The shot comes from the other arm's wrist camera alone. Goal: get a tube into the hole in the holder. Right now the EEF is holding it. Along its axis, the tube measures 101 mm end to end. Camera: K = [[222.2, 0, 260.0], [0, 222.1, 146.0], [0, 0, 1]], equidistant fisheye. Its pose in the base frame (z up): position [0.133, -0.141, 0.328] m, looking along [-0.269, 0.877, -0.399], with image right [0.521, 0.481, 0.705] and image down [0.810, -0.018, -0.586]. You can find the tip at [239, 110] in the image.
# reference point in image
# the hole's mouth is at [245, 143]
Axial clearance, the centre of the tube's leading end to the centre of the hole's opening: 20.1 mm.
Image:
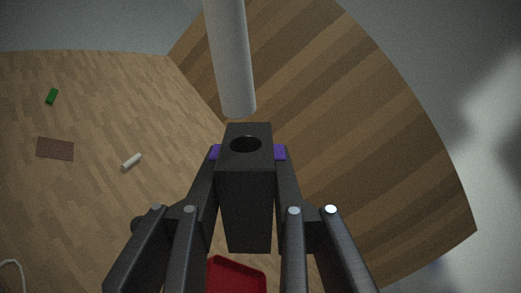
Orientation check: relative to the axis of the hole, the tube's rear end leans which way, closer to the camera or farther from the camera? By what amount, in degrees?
7° closer
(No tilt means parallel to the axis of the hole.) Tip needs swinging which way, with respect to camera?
Toward the camera.
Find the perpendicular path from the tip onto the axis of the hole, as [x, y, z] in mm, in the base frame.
[0.7, 1.6, 1.5]
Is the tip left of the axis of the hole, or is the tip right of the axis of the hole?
Left
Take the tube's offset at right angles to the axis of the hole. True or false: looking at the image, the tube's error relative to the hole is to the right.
False
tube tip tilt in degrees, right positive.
6
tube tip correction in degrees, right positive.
-6
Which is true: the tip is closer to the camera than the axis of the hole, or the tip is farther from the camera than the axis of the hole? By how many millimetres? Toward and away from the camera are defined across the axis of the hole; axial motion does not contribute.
0.5 mm closer
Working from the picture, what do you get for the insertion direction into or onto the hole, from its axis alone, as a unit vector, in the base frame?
[0.55, 0.44, -0.71]
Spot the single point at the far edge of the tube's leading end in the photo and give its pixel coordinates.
[239, 103]
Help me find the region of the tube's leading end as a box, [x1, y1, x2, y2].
[224, 103, 254, 119]
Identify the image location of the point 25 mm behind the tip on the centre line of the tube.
[232, 65]
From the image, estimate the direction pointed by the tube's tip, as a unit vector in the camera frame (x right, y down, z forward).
[0.09, 0.77, 0.63]
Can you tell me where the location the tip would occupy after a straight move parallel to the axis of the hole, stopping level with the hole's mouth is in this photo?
[241, 144]
